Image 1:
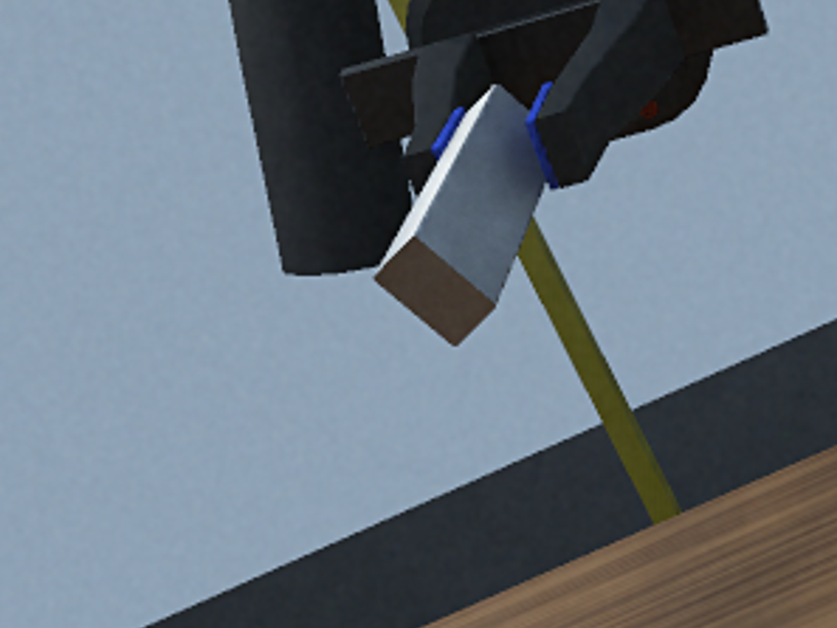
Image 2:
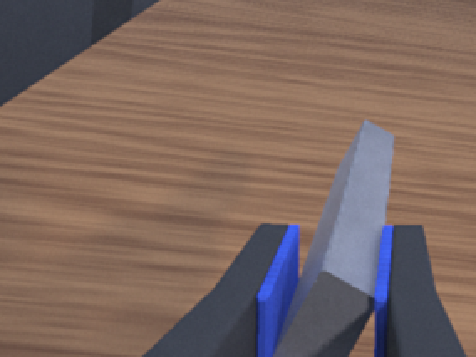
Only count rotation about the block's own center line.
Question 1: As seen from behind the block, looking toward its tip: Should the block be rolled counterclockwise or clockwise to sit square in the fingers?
counterclockwise

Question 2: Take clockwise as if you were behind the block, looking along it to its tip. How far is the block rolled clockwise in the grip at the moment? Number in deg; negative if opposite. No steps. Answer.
+29

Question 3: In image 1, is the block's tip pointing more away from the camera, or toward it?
toward

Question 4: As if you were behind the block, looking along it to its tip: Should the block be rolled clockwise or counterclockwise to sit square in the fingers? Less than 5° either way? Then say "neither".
counterclockwise
